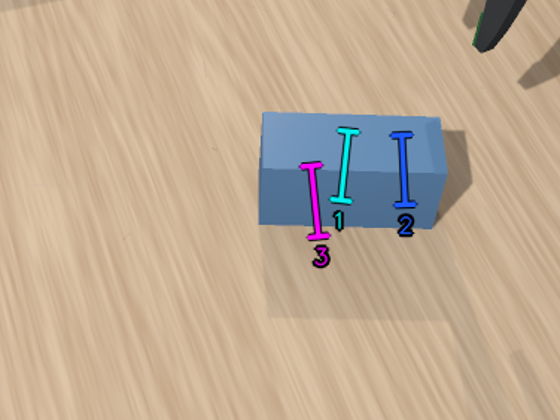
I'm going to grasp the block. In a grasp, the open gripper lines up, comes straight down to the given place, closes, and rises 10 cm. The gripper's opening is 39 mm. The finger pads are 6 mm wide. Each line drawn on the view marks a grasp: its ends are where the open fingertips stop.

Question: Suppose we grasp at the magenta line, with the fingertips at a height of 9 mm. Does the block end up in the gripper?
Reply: No.
